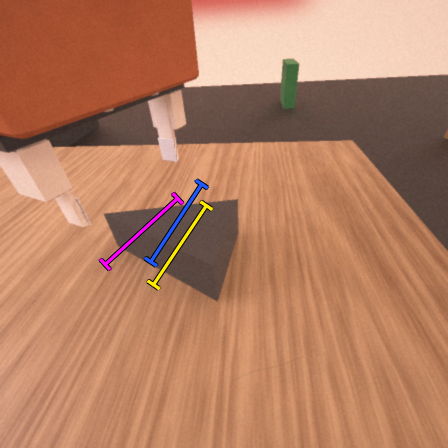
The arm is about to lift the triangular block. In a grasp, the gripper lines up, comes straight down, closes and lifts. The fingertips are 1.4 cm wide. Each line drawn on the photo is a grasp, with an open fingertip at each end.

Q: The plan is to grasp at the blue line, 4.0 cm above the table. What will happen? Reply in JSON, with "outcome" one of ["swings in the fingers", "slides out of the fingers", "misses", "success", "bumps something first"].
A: {"outcome": "misses"}
